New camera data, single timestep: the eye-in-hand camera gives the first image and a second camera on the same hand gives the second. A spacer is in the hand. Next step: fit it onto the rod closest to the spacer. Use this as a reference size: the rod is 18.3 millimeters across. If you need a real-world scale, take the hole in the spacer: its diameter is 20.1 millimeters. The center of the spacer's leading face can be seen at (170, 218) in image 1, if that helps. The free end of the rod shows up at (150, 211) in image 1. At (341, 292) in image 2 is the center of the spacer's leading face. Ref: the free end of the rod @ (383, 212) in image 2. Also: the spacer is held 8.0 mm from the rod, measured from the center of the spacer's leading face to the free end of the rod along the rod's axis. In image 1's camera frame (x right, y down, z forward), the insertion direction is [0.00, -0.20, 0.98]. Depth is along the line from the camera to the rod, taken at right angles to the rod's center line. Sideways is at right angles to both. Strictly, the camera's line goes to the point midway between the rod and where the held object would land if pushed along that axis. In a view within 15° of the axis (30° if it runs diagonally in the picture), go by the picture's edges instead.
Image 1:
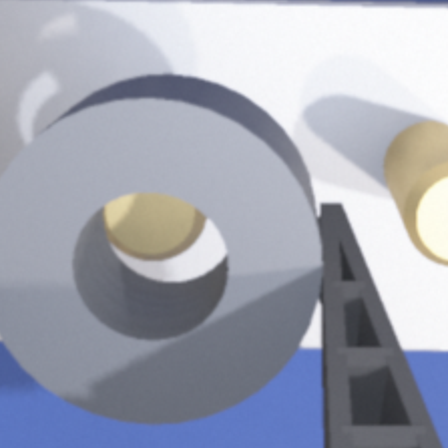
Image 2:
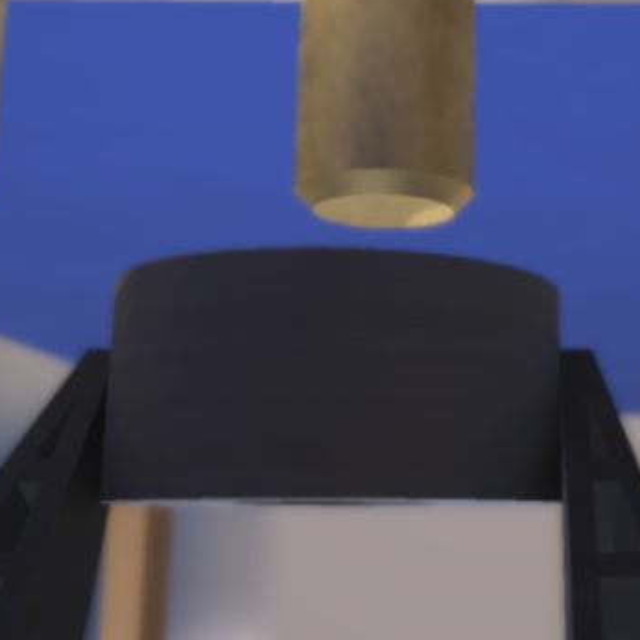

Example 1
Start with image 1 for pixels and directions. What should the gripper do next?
Shift the spacer 3 mm to the left and 3 mm away from the viewer. Then slide it straight on.
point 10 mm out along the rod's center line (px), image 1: (140, 231)
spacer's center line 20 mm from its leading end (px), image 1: (151, 265)
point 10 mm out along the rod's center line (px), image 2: (381, 309)
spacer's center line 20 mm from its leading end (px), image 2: (336, 493)
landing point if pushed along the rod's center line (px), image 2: (344, 215)
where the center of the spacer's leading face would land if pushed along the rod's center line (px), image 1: (176, 203)
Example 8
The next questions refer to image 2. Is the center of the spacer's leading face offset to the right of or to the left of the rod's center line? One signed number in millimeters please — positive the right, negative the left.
-4
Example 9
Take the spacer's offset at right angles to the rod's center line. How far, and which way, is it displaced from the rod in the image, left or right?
4 mm left
